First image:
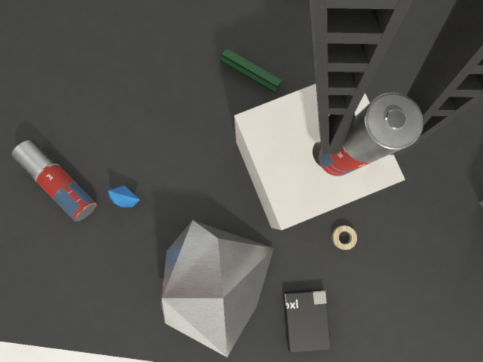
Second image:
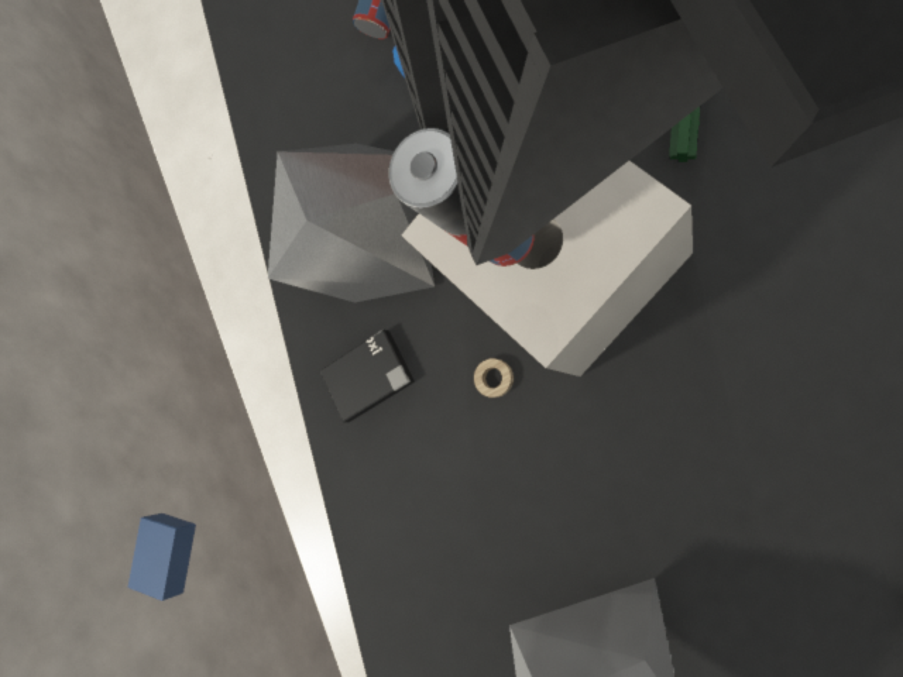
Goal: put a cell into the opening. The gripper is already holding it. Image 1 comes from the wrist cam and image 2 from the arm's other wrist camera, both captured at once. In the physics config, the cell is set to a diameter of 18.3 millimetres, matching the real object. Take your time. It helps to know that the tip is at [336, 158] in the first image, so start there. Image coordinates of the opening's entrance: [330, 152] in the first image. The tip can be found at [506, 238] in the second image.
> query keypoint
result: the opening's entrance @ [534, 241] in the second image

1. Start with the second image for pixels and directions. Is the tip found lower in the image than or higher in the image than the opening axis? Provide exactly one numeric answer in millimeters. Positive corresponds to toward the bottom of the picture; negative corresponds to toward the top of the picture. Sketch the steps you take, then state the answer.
Tip at [506, 238], opening at [534, 241]
Gap along the axis ≈ 14.6 mm
Pushed straight in, it lands at [518, 248]
Its miss has a component of 6.2 px toward the bottom of the picture
Scale that way ≈ 2.9 px/mm
Offset = 6.2 / 2.9 = 2.1 mm
Answer: 2.1

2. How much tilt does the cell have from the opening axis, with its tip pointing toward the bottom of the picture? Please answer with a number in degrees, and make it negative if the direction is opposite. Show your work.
Tip at [506, 238]
50 mm back along its center line: [449, 188]
If it were straight, that would be at [449, 188]
The difference has a component of 0.0 px toward the bottom of the picture
At about 3.96 px/mm, that's 0.0 / 3.96 = 0.0 mm
Its back end leans asin(0.0 / 50) = 0° that way
Answer: 0
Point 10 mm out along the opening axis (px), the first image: [334, 148]
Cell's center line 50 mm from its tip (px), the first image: [375, 132]
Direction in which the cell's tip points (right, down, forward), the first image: [0.00, 0.12, 0.99]
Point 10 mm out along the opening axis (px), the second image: [527, 233]
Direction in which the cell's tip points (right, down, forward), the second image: [0.36, 0.10, 0.93]
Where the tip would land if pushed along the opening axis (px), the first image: [329, 163]
